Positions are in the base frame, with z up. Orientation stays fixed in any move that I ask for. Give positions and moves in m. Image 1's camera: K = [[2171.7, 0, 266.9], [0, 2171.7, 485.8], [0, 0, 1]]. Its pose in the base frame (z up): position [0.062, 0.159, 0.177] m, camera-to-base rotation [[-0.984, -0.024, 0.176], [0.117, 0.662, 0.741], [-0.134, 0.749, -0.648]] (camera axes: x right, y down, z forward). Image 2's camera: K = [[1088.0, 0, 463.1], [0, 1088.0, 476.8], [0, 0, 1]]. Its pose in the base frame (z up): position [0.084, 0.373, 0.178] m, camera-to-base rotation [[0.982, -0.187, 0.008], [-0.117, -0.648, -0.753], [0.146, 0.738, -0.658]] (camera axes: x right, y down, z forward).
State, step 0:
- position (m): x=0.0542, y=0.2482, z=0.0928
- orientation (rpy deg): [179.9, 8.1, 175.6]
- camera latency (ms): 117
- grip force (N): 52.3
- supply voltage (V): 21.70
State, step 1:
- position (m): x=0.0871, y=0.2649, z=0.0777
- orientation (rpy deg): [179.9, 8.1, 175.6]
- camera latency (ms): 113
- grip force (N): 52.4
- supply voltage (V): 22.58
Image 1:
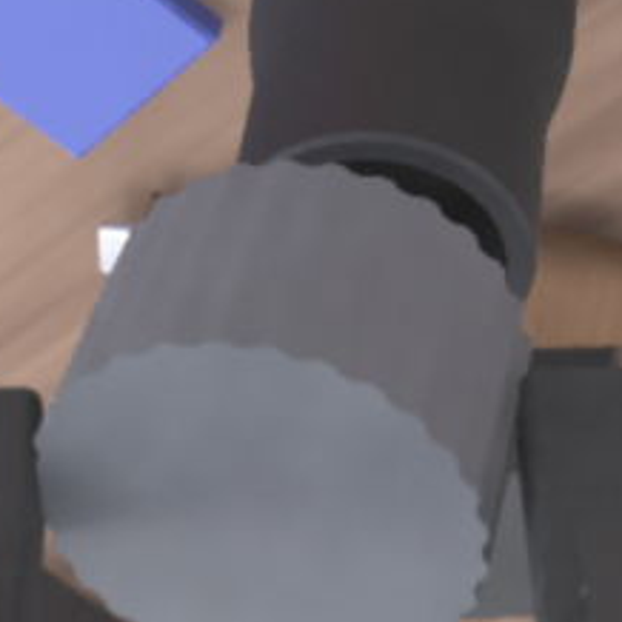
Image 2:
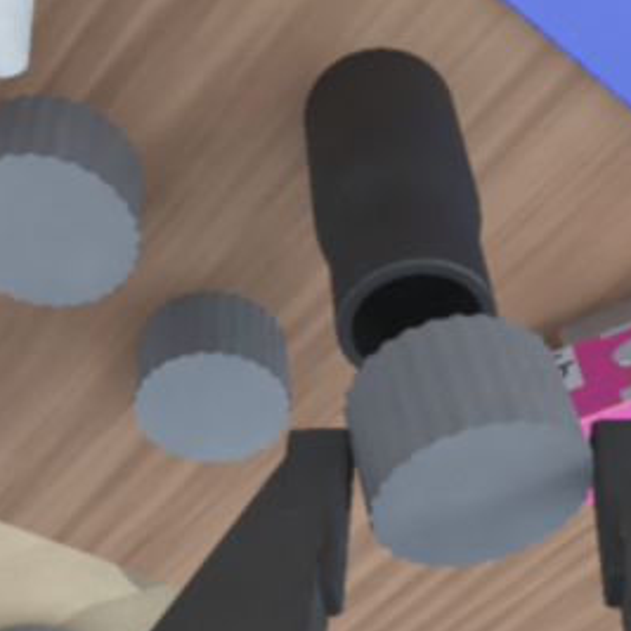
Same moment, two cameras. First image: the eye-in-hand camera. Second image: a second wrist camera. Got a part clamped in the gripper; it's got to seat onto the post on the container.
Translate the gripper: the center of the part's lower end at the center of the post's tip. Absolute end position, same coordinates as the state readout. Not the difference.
x=0.0843, y=0.2681, z=0.0661
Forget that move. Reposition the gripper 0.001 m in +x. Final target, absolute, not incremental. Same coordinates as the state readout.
x=0.0881, y=0.2649, z=0.0777
